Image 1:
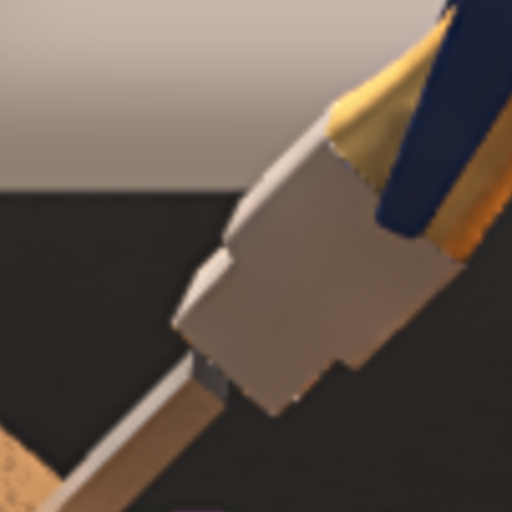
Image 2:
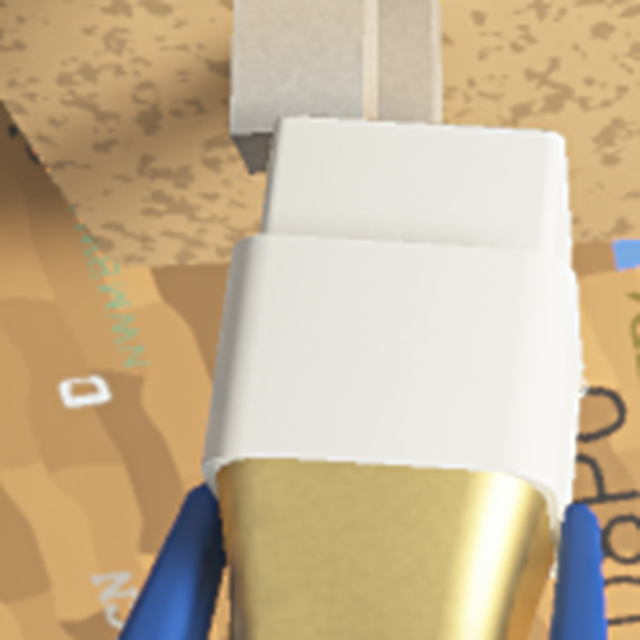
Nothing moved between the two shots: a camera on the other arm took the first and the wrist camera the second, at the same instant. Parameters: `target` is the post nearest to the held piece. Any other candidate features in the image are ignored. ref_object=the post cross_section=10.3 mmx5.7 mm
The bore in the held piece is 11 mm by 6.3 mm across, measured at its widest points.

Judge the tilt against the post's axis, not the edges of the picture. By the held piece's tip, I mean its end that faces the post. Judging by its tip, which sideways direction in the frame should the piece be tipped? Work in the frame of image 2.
Left
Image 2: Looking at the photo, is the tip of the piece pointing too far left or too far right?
It's pointing too far right.
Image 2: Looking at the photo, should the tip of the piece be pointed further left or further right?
It should be pointed further left.
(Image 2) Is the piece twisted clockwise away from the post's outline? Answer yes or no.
Yes
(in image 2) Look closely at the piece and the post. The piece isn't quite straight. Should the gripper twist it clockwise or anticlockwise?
anticlockwise
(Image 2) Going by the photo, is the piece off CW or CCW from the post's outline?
It's off 3.1° CW.
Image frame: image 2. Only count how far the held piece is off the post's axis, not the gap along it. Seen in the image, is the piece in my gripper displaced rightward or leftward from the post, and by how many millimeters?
Rightward, 10 mm
